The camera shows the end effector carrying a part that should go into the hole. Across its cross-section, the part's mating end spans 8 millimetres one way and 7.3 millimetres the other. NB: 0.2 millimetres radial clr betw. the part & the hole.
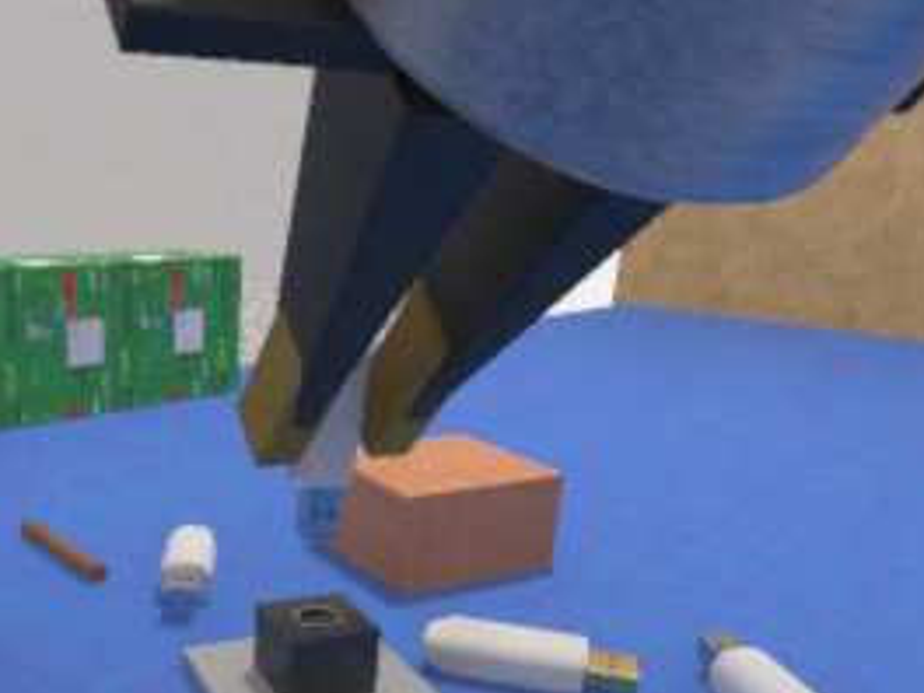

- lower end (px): (312, 534)
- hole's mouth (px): (317, 616)
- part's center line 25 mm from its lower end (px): (326, 421)
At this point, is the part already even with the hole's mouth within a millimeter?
no
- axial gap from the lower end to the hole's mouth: 18 mm
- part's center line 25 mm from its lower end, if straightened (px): (318, 423)
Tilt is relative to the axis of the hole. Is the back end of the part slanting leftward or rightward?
It slants rightward.
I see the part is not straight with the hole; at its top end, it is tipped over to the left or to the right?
It is tipped to the right.
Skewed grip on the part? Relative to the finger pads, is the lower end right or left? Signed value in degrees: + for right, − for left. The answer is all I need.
-6
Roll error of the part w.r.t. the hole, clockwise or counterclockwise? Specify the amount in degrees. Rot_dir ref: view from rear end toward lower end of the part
Can't tell exactly from this view: somewhere between 9° clockwise and 36° counterclockwise. I'd look again from closer, or from another side.
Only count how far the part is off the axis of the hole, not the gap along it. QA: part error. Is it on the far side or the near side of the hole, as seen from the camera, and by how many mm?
Far side, 3 mm
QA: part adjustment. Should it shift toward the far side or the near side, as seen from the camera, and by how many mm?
Near side, 3 mm
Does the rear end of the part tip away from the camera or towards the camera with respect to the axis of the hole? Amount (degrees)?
away, 6°
